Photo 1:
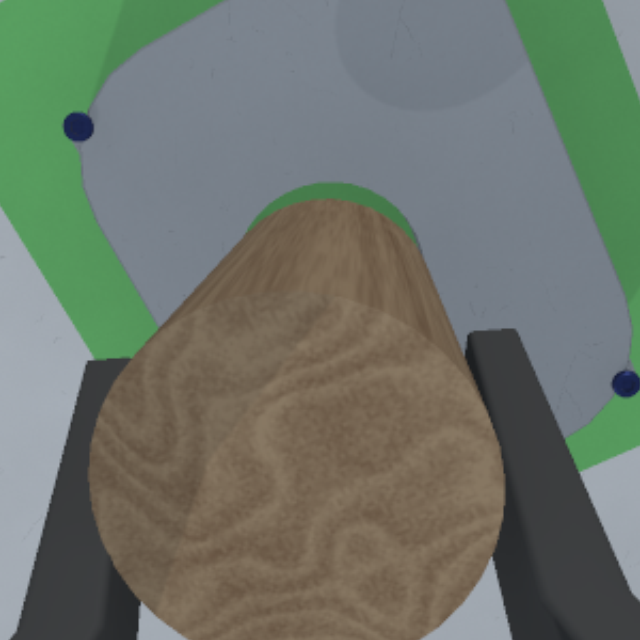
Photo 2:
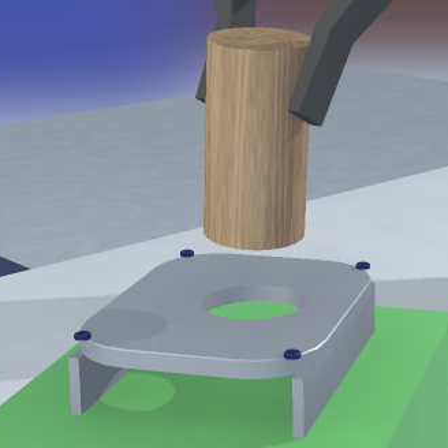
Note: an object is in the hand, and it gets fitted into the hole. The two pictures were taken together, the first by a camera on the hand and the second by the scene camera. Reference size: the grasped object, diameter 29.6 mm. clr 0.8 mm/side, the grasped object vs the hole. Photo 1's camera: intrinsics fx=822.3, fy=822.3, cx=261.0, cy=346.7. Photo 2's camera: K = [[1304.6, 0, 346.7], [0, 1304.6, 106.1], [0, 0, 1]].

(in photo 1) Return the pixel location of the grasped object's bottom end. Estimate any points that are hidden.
[325, 307]
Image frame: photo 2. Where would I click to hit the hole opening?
[253, 301]
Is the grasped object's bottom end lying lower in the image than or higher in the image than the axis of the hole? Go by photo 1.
Higher
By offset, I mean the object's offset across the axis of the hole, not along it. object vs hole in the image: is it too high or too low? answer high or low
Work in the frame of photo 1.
high
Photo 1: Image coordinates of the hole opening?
[329, 278]
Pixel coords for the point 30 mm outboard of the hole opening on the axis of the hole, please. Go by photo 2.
[252, 203]
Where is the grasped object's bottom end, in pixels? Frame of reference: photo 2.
[254, 231]
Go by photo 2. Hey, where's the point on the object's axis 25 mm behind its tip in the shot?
[256, 149]
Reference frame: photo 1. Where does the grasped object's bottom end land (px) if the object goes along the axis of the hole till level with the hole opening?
[317, 271]
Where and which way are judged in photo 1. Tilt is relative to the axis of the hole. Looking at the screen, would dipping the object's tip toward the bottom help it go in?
No
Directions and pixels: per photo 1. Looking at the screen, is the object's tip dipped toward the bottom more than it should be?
Yes
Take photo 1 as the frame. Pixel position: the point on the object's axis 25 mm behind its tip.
[315, 360]
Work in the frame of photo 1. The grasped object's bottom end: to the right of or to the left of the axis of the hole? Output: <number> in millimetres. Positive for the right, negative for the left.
-1.9
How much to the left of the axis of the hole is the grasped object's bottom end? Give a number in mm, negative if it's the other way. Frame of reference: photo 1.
1.9
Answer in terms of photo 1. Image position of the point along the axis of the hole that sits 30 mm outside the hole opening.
[342, 330]
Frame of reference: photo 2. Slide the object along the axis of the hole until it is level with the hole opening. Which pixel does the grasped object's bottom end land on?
[255, 303]
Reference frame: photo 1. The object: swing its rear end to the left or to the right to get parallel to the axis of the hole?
Right
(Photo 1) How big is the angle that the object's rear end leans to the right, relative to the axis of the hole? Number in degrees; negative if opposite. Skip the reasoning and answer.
-5.5
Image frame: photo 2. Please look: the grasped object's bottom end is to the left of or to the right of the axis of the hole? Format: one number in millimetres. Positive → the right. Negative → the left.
0.5
